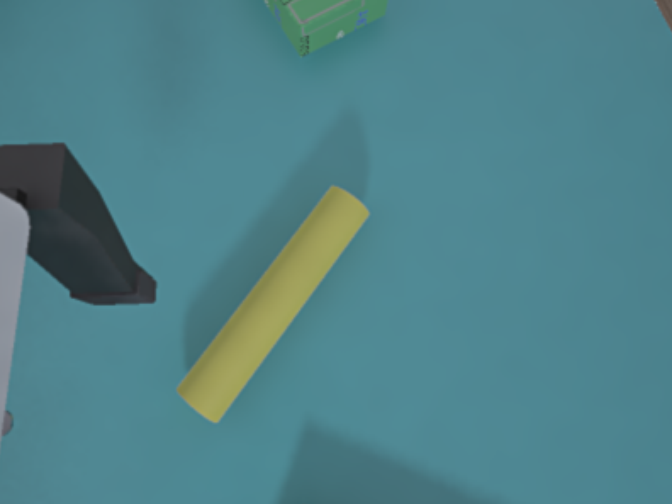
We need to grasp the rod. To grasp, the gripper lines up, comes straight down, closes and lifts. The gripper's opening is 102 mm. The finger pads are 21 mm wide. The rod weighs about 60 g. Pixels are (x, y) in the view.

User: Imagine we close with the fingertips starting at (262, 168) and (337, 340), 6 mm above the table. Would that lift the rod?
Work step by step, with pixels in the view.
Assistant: Way in: clear.
The fingers overlap it by 20 mm from their tips.
Width at the pads: 42 mm
Once gripped, the pads press on it head-on.
Weight: about 60 g
Center of mass: (277, 297), 23 mm horizontally from the middle of where it's gripped
The pads can hold that.
Answer: Yes
